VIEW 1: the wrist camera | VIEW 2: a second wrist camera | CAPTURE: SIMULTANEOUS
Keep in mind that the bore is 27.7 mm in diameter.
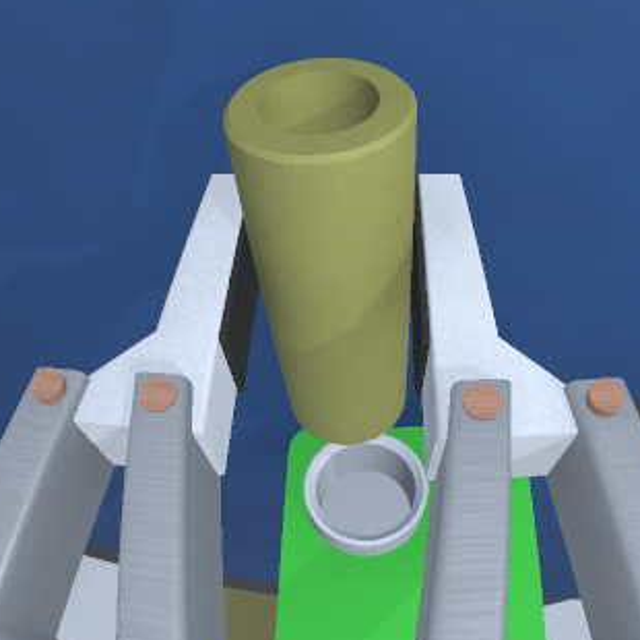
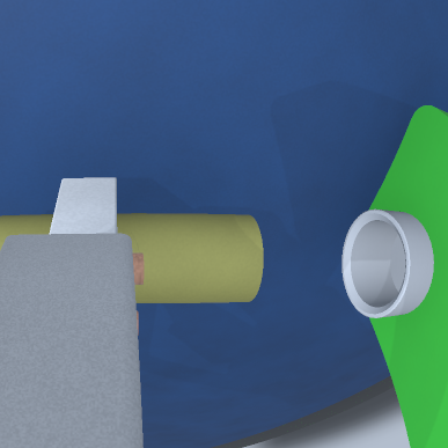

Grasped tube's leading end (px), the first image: (347, 393)
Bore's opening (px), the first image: (365, 485)
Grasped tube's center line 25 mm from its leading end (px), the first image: (340, 324)
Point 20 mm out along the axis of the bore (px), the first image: (365, 458)
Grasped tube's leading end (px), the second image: (247, 258)
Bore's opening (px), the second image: (371, 263)
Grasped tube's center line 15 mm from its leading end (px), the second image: (197, 258)
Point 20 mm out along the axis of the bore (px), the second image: (325, 264)
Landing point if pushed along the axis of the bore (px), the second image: (358, 258)
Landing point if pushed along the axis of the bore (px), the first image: (351, 465)

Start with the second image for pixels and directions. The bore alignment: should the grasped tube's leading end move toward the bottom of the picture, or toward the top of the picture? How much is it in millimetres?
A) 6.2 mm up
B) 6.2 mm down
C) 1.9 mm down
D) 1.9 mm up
C

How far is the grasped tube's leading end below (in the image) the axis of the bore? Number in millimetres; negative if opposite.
-1.9

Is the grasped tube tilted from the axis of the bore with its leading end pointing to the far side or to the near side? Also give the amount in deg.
2 degrees to the near side

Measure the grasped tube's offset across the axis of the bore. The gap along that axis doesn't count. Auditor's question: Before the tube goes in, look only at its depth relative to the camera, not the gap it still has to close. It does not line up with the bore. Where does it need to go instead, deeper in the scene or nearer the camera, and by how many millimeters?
Nearer the camera, 6.9 mm

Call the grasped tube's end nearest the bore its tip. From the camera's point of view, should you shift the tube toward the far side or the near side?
The near side
